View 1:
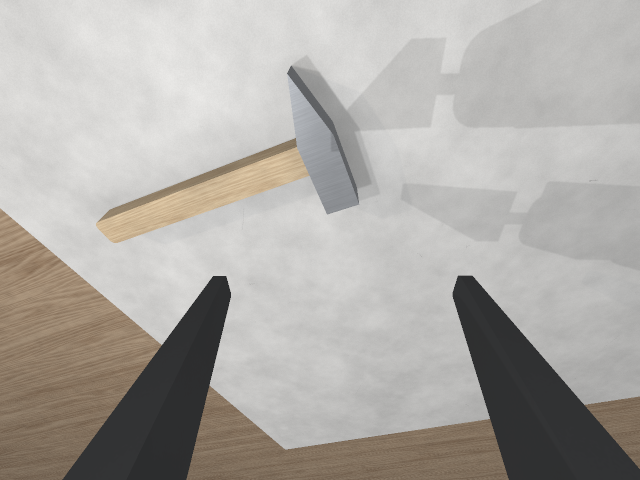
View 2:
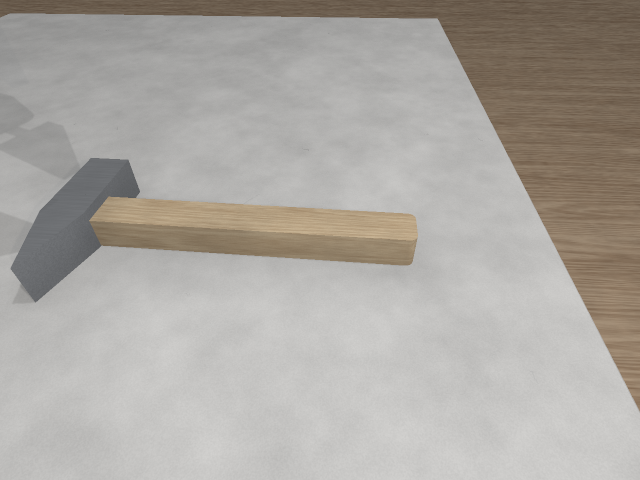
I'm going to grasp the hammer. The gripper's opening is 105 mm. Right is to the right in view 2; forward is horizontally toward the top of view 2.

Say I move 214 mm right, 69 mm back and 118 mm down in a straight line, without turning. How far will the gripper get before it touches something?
All the way
